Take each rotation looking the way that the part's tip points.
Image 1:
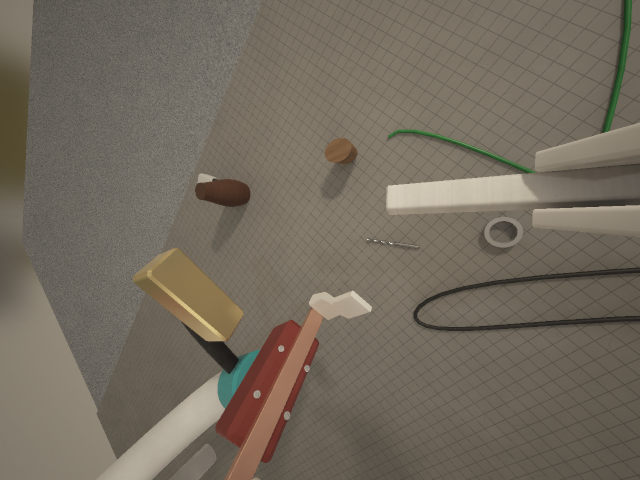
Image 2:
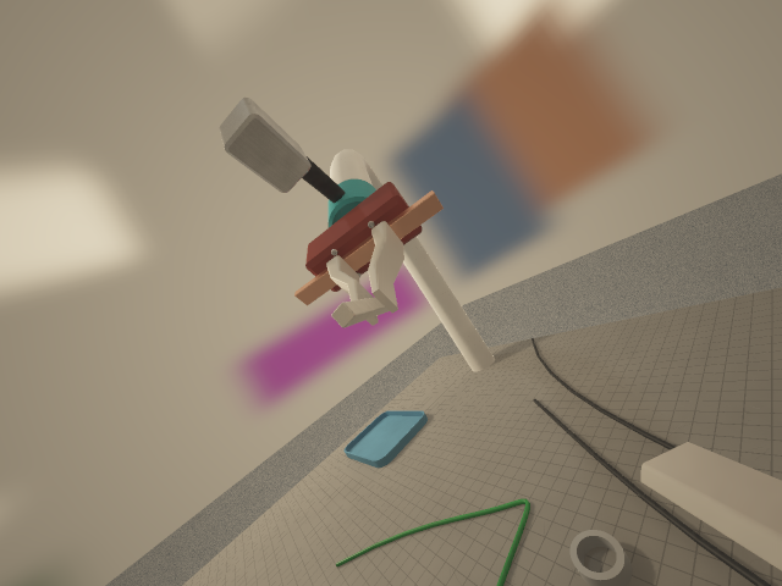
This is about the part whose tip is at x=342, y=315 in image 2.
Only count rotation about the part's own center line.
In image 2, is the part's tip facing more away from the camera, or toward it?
Toward
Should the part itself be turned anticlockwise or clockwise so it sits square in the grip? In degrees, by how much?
Anticlockwise, 13°
